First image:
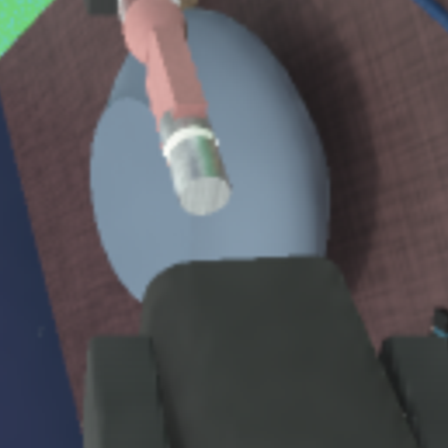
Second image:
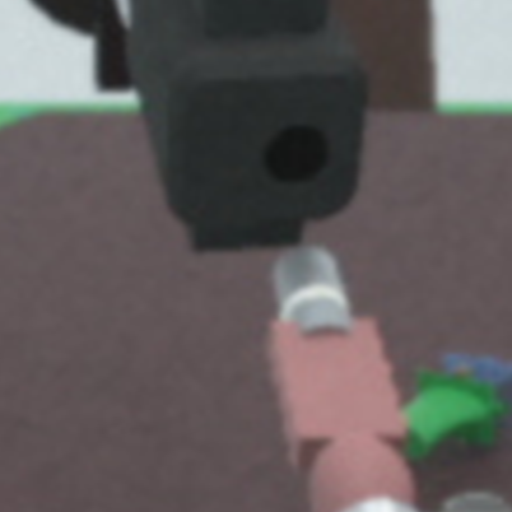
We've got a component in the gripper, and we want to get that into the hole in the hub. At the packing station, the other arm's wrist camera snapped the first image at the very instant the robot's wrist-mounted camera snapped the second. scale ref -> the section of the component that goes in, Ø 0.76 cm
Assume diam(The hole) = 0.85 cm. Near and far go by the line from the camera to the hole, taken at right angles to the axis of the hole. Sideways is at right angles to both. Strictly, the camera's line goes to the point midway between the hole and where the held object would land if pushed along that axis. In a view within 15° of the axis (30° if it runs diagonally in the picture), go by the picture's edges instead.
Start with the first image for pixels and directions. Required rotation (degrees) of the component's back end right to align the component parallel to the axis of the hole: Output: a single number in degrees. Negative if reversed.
-1
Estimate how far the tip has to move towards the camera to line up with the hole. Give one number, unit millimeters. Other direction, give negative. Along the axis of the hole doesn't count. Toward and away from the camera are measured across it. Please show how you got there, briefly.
The first image: tip at (205, 195), hole at (235, 349)
The second image: tip at (304, 272), hole at (297, 155)
Let g be the gap along the axis, d the offset away from the first image's camera, and s the offset to the right in the first image
s ≈ 2.6 mm
In the first image it looks 21.9 mm out along the axis: 0.73 g - 0.68 d + 0.01 s = 21.9
In the second image it looks 13.0 mm out along the axis: 0.52 g + 0.59 d + 0.62 s = 13.0
Solving: g = 26.3 mm, d = -3.9 mm
So: -3.9
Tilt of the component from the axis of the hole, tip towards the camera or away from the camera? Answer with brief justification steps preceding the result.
Tip at (205, 195)
50 mm back along its center line: (147, 2)
If it were straight, that would be at (144, 17)
The difference has a component of 14.2 px towards the camera
At about 5.05 px/mm, that's 14.2 / 5.05 = 2.8 mm
Its back end leans asin(2.8 / 50) = 3° that way, so its tip points away from the camera
So: Away
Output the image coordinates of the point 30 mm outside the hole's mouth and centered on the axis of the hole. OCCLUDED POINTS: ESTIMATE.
(189, 205)
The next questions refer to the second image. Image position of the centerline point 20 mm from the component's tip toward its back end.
(329, 370)
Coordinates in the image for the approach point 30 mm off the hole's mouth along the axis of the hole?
(348, 278)
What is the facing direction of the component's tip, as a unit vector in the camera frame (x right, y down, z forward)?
[-0.05, -0.63, 0.78]
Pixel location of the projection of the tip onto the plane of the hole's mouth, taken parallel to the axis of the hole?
(263, 164)
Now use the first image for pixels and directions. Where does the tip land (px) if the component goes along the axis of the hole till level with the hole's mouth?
(248, 323)
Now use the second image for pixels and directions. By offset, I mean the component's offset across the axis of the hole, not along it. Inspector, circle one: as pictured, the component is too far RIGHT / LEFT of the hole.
Left
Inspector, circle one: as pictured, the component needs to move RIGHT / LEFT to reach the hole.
Right
